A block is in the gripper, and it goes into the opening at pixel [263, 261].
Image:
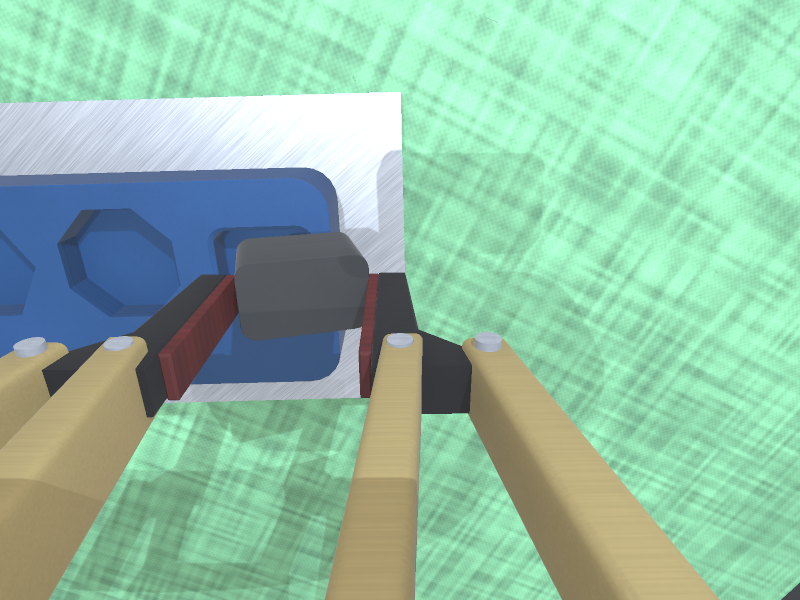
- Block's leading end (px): [297, 268]
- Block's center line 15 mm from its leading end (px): [302, 286]
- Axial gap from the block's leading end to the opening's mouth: 29.7 mm
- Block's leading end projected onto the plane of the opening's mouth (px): [313, 240]
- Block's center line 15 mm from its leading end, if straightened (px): [286, 288]
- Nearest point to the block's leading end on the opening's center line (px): [238, 293]

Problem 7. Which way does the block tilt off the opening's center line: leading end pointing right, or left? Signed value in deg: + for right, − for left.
-15

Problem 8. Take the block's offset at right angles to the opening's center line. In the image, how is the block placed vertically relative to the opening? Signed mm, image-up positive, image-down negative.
+7.3 mm

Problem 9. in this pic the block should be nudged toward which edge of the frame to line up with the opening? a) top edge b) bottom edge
b

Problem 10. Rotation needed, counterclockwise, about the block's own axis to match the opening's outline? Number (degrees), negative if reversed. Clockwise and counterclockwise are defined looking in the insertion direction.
1

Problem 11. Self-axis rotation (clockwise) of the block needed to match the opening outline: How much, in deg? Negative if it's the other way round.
-1
